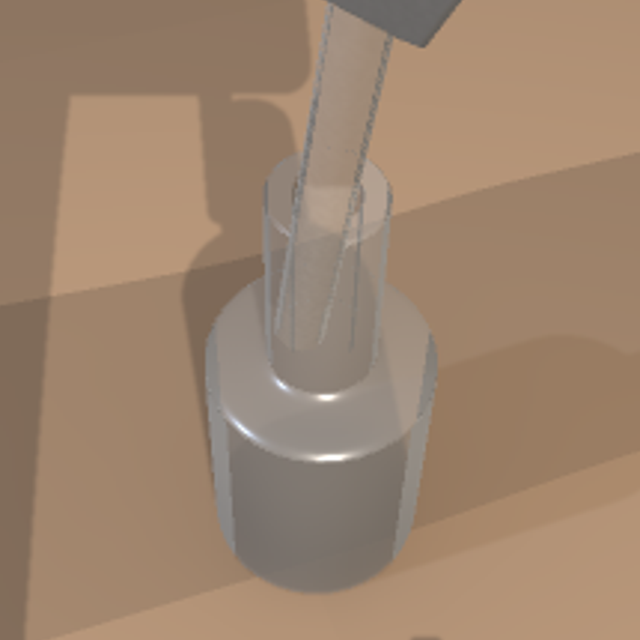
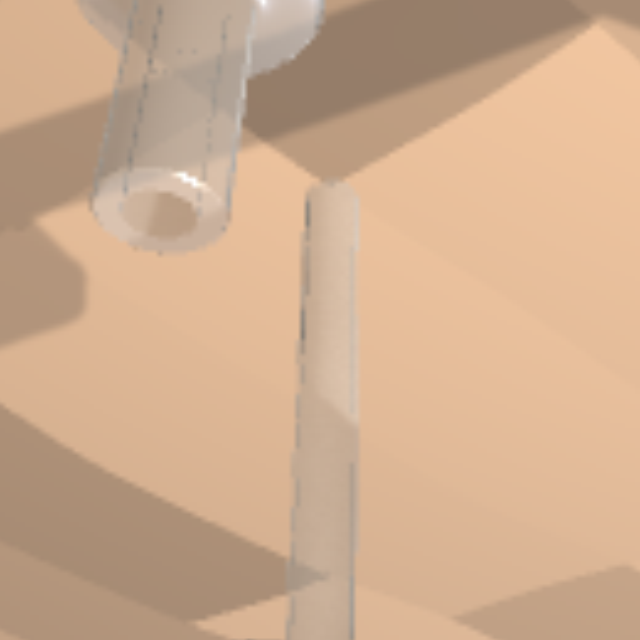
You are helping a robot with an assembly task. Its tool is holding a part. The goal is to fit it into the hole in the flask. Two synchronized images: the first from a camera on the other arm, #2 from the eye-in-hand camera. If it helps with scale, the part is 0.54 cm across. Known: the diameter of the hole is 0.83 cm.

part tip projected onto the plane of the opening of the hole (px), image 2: [332, 188]
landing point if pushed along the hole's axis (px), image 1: [300, 335]
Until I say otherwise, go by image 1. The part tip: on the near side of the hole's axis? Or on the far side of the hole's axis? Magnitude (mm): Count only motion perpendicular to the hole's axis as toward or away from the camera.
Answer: near side, 19.2 mm
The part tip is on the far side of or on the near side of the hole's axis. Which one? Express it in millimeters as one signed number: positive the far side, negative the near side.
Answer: -19.2
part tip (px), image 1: [300, 327]
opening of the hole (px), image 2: [158, 214]
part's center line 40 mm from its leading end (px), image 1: [348, 81]
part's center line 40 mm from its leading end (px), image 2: [323, 531]
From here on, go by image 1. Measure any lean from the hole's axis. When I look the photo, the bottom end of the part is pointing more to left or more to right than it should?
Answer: left
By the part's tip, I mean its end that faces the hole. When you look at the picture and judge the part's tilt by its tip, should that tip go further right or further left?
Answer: The tip should go further right.
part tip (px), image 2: [331, 198]
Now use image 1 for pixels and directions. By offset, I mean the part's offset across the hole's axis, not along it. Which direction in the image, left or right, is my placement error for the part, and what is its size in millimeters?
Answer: Left, 2.5 mm
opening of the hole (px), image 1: [327, 193]
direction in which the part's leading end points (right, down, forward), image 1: [-0.12, 0.55, 0.83]
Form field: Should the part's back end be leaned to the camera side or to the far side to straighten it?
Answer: The back end should be leaned 5° to the far side.
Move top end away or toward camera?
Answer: away
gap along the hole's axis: 1.4 mm
